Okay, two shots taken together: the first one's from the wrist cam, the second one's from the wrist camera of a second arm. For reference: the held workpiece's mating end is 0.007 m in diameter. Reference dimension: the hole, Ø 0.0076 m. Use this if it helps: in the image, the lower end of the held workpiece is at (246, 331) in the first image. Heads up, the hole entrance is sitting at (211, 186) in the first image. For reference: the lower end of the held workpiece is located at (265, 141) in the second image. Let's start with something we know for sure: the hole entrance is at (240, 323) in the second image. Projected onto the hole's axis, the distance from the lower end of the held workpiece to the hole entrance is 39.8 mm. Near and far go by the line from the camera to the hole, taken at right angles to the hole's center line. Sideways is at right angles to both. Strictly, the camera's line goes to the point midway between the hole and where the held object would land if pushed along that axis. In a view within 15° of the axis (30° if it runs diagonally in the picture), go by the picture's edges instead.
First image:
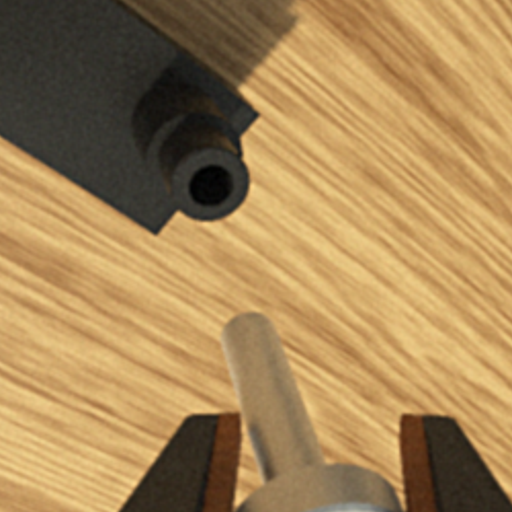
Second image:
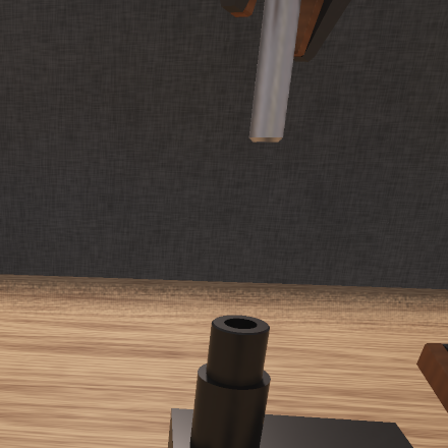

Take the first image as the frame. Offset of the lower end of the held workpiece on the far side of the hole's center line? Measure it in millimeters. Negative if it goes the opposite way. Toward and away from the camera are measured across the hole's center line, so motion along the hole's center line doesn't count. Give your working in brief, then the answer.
The first image: leading end at (246, 331), hole at (211, 186)
The second image: leading end at (265, 141), hole at (240, 323)
Let g be the gap along the axis, d the offset away from the first image's camera, and s the offset to the right in the first image
s ≈ -5.1 mm
In the first image it looks 17.9 mm out along the axis: 0.43 g + 0.9 d + 0.04 s = 17.9
In the second image it looks 39.3 mm out along the axis: 0.95 g + 0.08 d - 0.31 s = 39.3
Solving: g = 39.6 mm, d = 1.2 mm
=> 1.2
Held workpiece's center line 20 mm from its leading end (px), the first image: (282, 437)
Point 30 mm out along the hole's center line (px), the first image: (258, 268)
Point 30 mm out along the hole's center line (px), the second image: (258, 192)
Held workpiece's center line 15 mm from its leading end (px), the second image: (274, 64)
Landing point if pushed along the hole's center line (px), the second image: (241, 316)
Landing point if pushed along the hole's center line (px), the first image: (186, 206)
